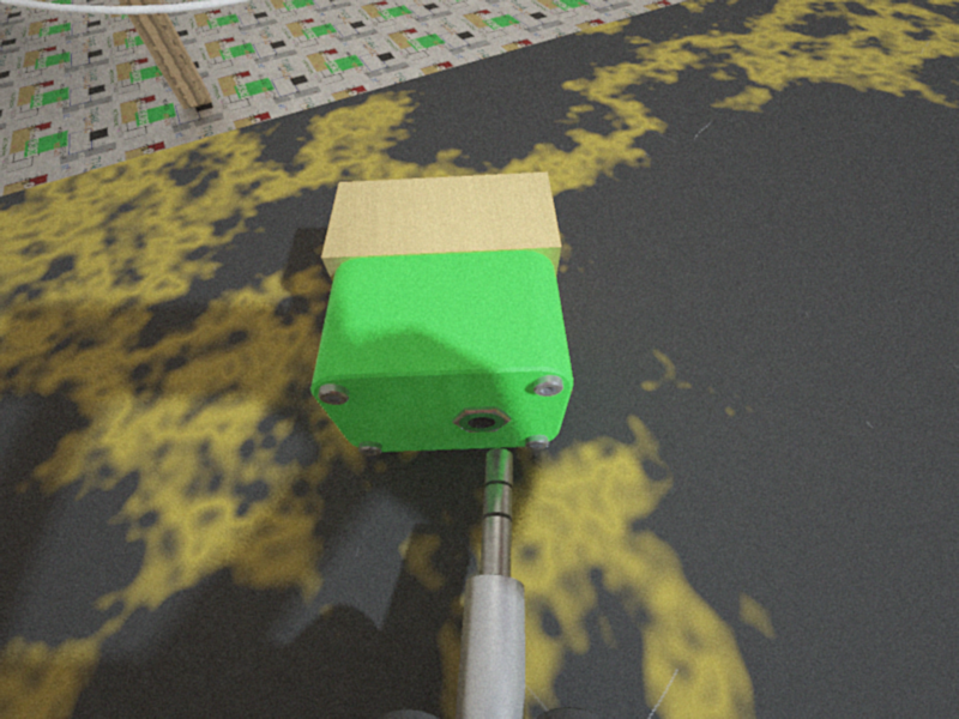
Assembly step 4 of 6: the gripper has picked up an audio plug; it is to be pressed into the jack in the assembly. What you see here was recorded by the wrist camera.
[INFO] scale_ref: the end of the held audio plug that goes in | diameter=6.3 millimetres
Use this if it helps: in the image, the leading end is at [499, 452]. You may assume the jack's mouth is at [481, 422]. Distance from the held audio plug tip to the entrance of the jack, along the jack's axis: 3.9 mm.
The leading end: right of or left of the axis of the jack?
Right
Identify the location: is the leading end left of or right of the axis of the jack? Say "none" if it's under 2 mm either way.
Right
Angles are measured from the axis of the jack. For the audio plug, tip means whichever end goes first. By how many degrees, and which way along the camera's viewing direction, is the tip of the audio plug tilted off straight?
12° away from the camera
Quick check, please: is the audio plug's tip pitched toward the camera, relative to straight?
No
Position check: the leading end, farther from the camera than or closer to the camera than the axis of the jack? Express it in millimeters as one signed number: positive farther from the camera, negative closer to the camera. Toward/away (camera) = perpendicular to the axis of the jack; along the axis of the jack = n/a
9.6
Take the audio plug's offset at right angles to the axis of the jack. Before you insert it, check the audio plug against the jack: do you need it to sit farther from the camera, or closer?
Closer
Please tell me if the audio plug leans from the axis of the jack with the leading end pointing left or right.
Right
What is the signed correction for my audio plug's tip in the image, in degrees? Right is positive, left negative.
-5°
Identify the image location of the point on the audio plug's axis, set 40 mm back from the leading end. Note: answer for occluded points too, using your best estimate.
[492, 644]
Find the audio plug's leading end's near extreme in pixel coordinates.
[499, 447]
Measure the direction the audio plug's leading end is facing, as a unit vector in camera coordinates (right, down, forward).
[0.07, -0.71, 0.70]
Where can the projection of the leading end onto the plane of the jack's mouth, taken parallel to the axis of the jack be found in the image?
[498, 437]
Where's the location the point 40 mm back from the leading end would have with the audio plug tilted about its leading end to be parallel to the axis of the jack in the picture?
[510, 649]
